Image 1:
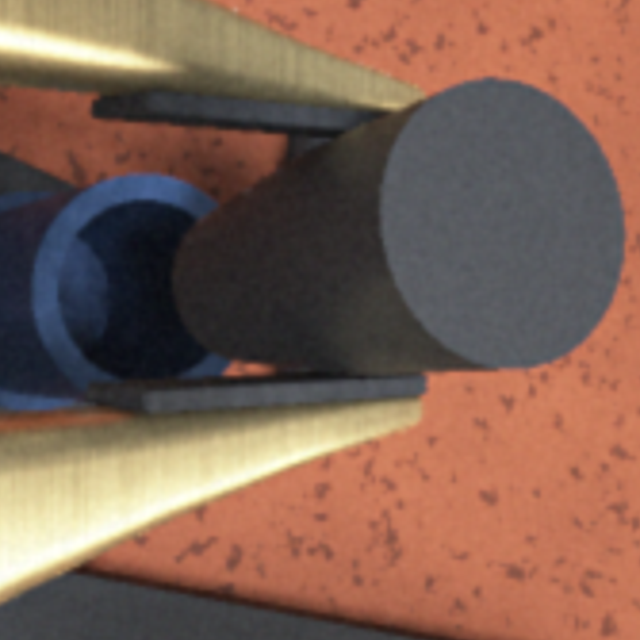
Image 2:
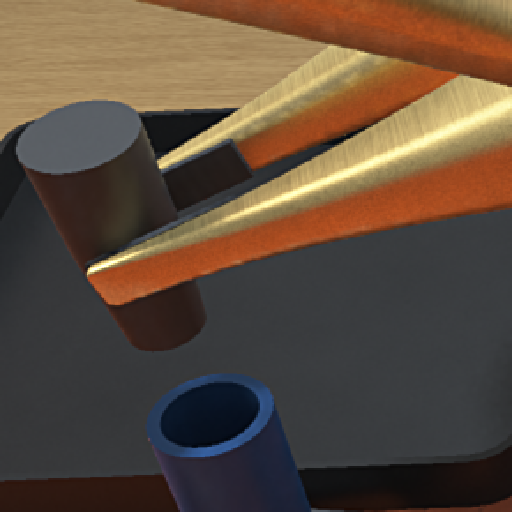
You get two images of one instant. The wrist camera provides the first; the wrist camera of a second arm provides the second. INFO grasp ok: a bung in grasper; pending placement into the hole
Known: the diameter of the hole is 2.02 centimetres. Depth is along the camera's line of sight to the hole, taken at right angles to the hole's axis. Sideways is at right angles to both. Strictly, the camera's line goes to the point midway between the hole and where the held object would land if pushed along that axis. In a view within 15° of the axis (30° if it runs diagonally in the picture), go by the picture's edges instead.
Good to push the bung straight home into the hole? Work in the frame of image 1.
Not yet. Swing the bung's tail end 3.6 deg toward the bottom of the picture and 2.3 deg toward the viewer, pivoting on its leading end. Move the bung 1.5 mm toward the viewer. Then guide it straight in.
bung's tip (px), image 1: [246, 283]
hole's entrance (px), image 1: [147, 290]
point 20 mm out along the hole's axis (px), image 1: [215, 285]
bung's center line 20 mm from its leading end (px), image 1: [347, 259]
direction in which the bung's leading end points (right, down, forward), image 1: [-0.45, 0.12, 0.88]
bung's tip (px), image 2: [166, 324]
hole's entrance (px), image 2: [209, 414]
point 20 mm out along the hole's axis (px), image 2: [180, 338]
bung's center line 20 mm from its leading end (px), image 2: [129, 243]
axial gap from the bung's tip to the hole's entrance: 24.1 mm
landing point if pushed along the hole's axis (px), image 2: [202, 416]
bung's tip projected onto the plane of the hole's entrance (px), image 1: [160, 290]
